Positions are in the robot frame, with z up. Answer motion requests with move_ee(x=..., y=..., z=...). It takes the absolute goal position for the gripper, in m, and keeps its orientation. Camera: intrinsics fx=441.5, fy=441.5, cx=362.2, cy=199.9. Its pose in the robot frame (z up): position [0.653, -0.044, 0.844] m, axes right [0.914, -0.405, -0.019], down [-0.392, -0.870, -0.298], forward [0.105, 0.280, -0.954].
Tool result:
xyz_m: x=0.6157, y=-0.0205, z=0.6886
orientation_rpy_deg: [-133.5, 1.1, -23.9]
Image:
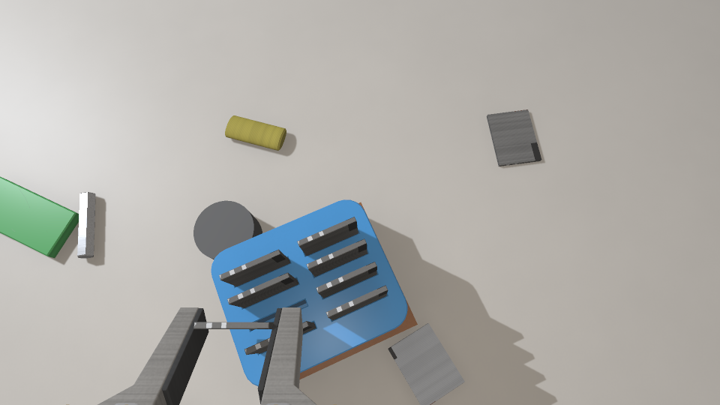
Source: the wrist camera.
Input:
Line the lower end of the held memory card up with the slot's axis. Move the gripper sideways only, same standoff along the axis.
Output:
move_ee(x=0.6224, y=-0.0184, z=0.6886)
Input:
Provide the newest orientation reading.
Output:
[-133.5, 1.1, -23.9]
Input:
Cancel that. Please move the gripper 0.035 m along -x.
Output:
move_ee(x=0.5807, y=-0.0205, z=0.6886)
